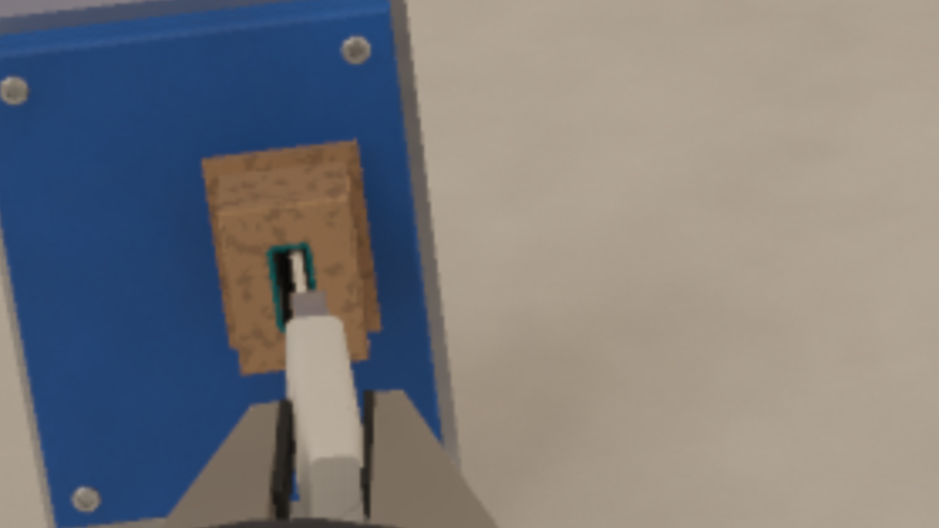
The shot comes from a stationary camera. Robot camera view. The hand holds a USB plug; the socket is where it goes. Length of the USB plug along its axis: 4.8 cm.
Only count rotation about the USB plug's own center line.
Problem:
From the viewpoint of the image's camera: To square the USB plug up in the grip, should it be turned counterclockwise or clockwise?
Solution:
Counterclockwise
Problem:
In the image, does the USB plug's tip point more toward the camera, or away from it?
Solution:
Away
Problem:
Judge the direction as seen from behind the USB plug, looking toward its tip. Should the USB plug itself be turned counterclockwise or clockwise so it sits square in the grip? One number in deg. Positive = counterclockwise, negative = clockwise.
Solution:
+6
